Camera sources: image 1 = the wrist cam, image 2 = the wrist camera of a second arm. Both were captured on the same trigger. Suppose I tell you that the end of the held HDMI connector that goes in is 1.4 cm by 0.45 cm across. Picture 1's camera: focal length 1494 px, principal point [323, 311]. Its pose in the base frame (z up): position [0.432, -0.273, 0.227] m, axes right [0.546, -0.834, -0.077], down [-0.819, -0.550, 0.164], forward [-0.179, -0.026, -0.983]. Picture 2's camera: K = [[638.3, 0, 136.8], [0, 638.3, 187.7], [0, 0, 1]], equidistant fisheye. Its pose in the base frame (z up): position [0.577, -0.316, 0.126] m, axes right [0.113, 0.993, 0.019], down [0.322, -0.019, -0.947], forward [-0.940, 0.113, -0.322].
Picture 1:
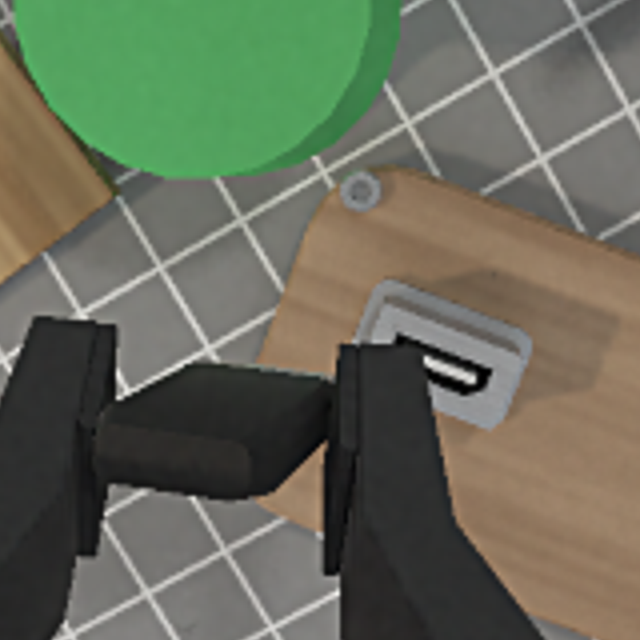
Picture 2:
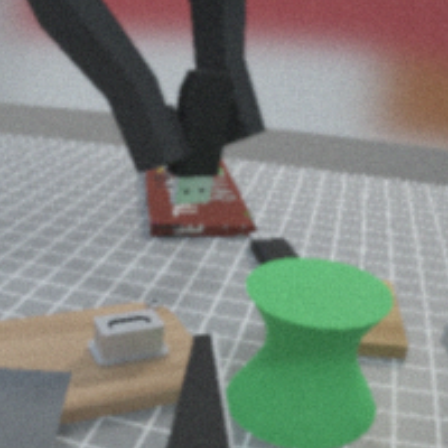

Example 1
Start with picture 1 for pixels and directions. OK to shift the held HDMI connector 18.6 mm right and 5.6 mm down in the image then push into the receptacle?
No. Tilt the held HDMI connector's rear end 7.3 degrees right and 2.5 degrees down in the image, pivoting on its leading end. Turn it 15.5 degrees clockwise, as seen from its rear end. Then make that move, and push it straight in.
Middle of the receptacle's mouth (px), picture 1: [438, 367]
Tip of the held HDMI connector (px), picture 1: [278, 385]
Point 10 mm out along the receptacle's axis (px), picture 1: [438, 382]
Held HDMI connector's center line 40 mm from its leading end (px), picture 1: [174, 459]
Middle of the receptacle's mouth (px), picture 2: [128, 321]
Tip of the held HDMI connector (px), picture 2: [187, 201]
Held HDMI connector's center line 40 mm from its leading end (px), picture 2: [209, 75]
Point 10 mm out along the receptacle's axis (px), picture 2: [129, 294]
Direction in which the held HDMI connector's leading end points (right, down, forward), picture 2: [-0.14, 0.95, 0.27]
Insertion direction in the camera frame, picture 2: [-0.02, 0.95, 0.32]
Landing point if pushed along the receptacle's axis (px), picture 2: [182, 310]
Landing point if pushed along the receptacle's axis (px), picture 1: [307, 326]
